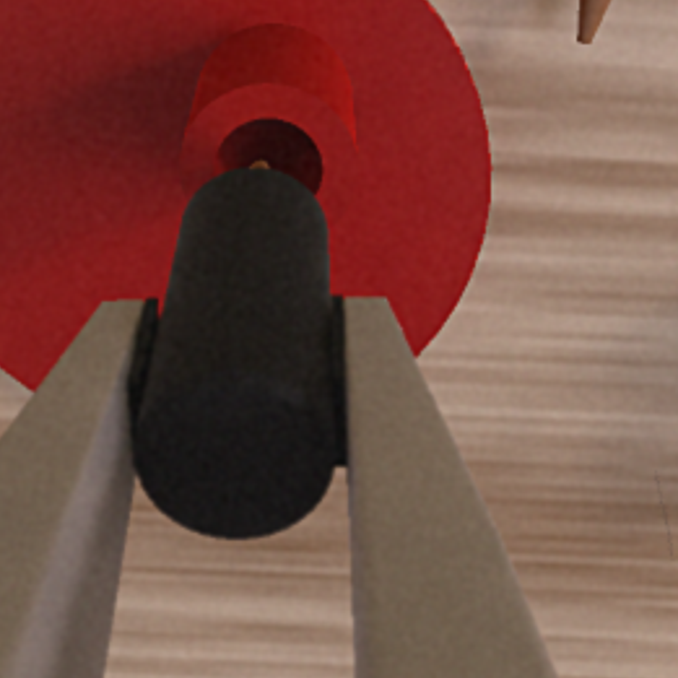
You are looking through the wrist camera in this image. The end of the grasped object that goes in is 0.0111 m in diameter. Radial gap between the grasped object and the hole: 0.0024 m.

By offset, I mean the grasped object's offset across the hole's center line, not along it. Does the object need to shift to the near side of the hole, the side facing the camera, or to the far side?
far
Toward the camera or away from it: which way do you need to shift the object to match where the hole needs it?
Away
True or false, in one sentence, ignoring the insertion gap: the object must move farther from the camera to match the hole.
True, it must move farther from the camera.
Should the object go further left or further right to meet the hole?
right
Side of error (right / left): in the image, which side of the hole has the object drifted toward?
Left
